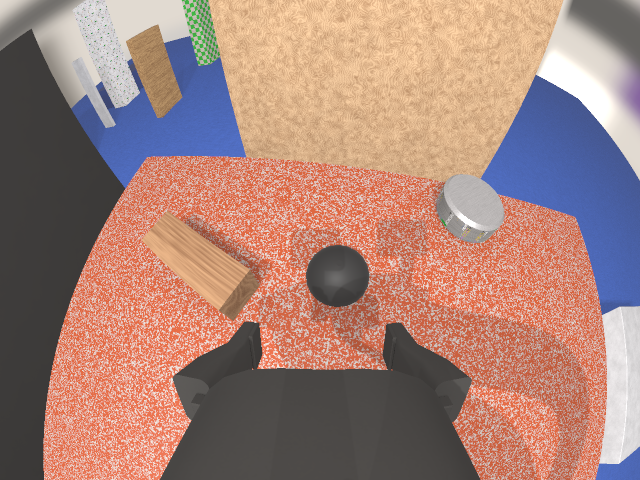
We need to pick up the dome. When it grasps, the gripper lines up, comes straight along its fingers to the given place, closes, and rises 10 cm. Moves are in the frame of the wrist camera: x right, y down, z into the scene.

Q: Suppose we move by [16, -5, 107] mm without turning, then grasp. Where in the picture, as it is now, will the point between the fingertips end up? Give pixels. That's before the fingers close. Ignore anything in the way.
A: [339, 290]

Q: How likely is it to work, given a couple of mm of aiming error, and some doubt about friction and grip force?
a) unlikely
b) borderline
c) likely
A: a

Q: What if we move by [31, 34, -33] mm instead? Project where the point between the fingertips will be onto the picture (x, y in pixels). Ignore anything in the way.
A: [392, 430]

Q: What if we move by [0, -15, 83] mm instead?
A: [321, 284]

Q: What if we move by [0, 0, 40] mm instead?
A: [322, 318]

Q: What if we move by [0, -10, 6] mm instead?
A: [322, 318]

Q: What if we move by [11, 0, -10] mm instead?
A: [345, 348]

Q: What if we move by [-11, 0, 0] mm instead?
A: [299, 341]

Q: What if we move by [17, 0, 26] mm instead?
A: [350, 324]

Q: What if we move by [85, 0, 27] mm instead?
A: [451, 316]
